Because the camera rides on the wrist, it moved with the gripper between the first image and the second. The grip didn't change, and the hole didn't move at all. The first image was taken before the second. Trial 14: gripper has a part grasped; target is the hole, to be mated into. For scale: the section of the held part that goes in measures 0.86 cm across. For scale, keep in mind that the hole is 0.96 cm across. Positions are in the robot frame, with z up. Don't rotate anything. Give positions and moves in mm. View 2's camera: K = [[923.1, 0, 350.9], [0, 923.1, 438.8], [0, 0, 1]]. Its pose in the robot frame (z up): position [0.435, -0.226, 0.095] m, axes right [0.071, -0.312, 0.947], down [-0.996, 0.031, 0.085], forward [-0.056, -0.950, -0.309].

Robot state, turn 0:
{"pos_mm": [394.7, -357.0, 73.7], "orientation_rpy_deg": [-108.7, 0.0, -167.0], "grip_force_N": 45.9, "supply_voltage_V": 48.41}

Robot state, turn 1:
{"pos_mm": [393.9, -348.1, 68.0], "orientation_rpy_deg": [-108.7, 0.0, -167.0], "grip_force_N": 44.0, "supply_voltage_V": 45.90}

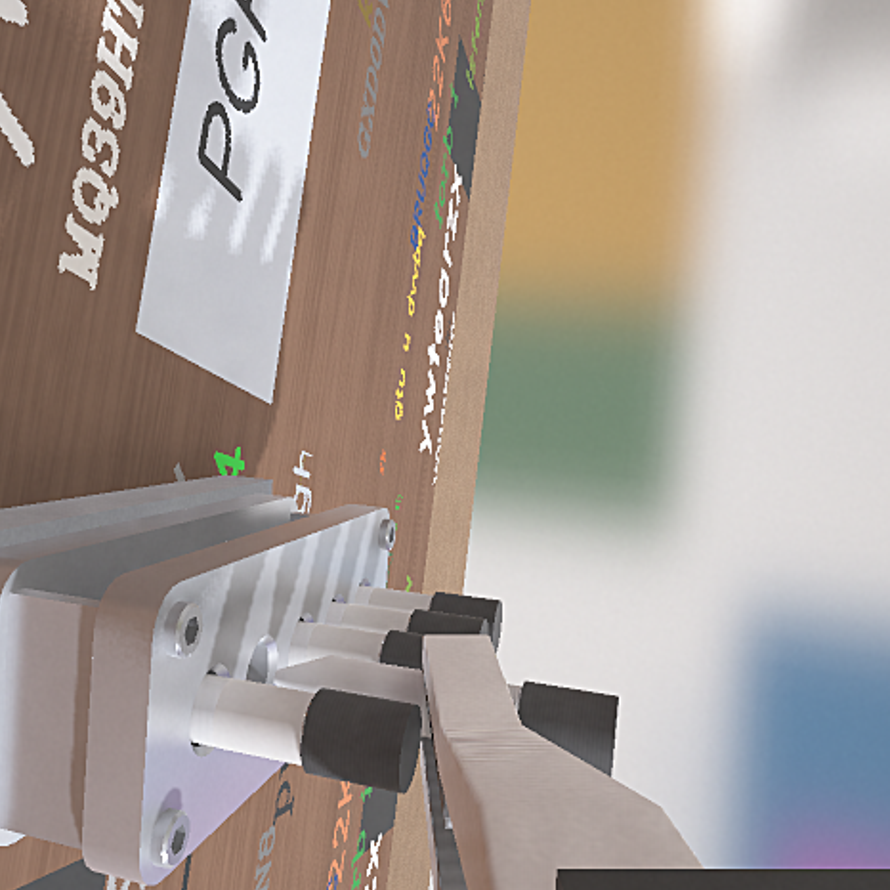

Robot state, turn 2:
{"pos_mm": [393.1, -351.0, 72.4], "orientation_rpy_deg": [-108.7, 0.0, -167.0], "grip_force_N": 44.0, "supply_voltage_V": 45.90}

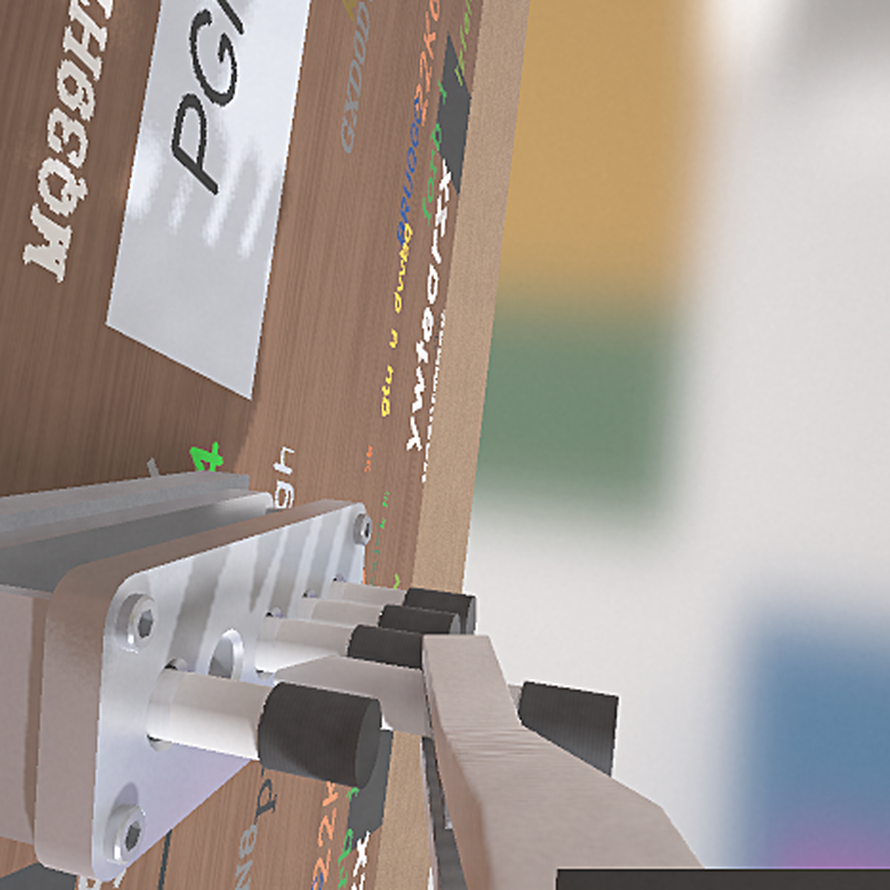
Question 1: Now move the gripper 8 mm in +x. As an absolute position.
[401.1, -351.0, 72.4]
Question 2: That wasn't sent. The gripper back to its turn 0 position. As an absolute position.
[394.7, -357.0, 73.7]
